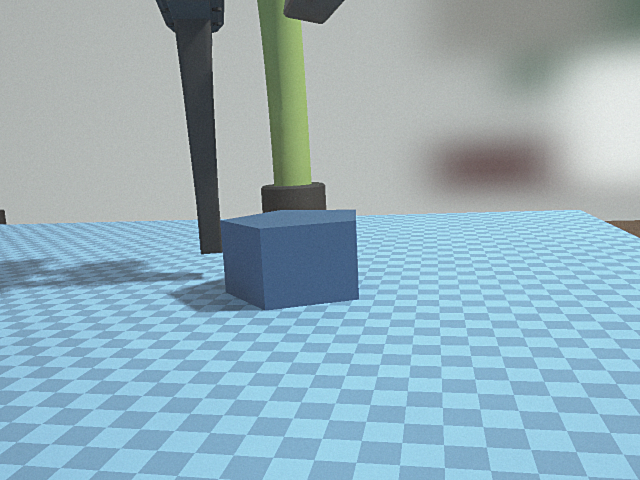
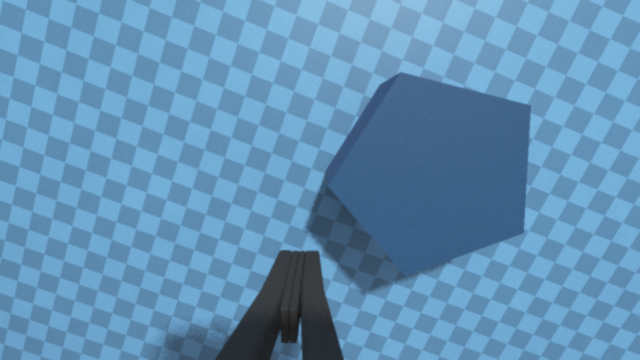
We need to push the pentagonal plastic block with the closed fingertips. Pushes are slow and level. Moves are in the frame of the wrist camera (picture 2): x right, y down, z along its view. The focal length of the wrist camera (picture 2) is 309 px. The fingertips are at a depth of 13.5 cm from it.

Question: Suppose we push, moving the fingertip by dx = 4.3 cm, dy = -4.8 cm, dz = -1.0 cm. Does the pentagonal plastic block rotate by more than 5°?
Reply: Yes
